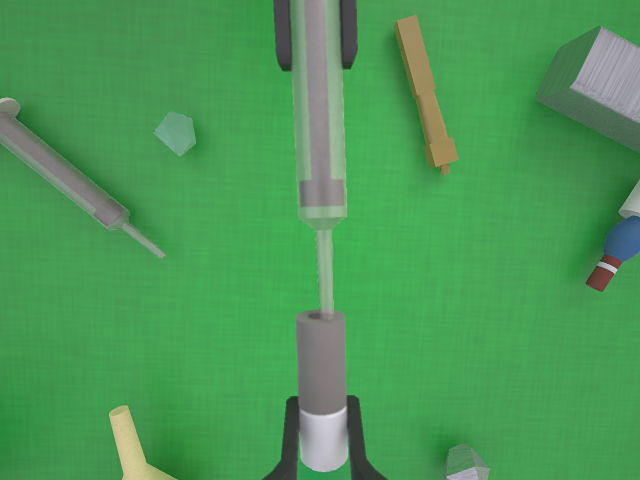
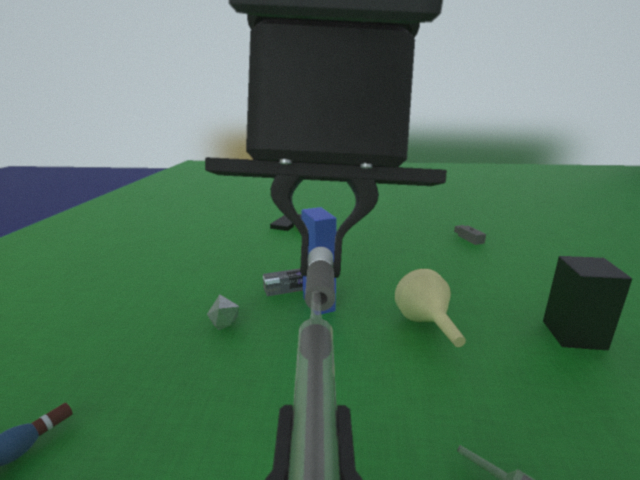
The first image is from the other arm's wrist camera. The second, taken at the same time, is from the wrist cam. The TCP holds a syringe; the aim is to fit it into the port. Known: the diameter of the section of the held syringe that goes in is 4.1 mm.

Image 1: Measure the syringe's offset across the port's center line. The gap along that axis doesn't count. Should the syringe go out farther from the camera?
Yes
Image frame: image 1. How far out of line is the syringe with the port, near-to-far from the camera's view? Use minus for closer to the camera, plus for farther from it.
-2.1 mm
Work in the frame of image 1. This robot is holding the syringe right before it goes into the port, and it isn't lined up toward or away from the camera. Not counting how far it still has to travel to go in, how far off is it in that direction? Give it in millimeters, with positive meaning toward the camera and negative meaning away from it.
+2.1 mm
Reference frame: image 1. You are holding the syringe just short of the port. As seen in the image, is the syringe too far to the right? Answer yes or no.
Yes
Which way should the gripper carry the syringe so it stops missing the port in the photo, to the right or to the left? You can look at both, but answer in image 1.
It should carry it to the left.
